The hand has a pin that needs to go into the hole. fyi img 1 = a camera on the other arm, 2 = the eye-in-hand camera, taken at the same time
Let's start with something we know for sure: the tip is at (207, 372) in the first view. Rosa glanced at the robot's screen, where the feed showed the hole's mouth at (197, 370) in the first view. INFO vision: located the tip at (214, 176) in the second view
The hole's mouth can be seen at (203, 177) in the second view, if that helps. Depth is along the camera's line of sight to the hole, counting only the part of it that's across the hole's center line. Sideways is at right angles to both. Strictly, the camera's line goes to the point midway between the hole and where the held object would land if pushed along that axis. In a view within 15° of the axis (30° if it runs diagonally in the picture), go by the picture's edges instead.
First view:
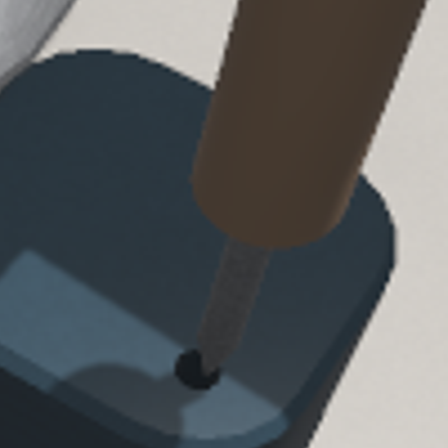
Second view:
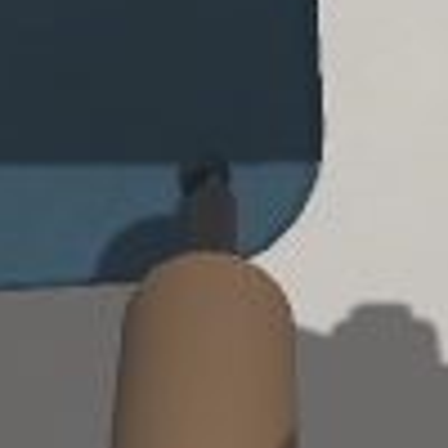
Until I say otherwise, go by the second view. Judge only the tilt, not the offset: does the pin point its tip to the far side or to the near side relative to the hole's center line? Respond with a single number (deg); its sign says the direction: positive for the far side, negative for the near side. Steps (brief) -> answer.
Tip at (214, 176)
30 mm back along its center line: (205, 412)
If it were straight, that would be at (215, 393)
The difference has a component of 18.6 px to the far side
At about 17.84 px/mm, that's 18.6 / 17.84 = 1.0 mm
Its back end leans asin(1.0 / 30) = 2° that way, so its tip points to the near side
Answer: -2
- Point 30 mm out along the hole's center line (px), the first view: (309, 71)
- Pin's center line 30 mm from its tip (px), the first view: (304, 80)
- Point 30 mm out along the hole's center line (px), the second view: (201, 394)
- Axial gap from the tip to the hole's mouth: 0.2 mm
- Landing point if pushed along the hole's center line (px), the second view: (214, 175)
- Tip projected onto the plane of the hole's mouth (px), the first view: (206, 373)
